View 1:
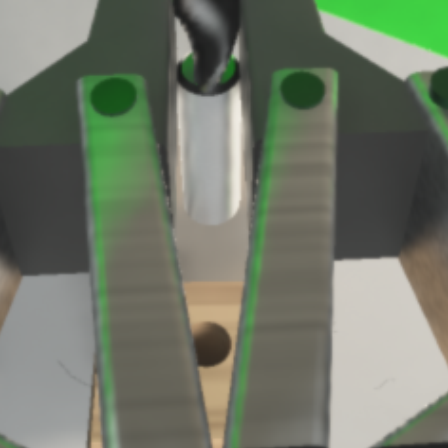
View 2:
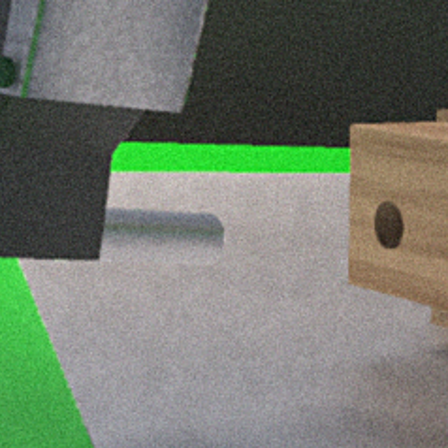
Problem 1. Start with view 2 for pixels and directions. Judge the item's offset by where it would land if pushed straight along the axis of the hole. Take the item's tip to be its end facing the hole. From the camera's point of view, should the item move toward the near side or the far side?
Toward the far side.
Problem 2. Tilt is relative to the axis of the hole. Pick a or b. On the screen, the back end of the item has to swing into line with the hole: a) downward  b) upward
a
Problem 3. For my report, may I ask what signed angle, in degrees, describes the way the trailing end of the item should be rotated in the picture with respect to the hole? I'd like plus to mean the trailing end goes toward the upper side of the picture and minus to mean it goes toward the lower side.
-5°
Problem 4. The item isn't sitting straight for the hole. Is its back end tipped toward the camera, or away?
Toward
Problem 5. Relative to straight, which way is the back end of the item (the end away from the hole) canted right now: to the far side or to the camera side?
Camera side
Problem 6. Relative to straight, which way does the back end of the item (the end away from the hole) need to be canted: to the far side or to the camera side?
Far side
